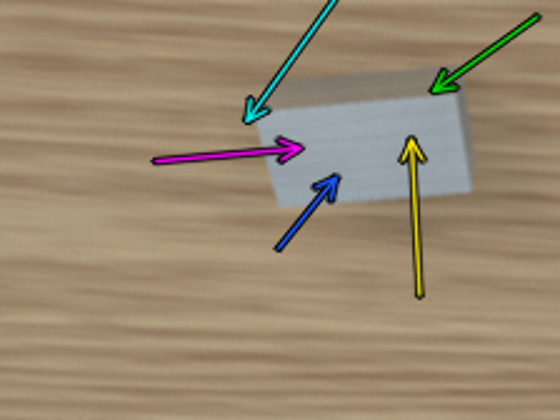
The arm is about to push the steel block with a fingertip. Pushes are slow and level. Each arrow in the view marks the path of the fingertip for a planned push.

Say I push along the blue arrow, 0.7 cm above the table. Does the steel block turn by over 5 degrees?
Yes.
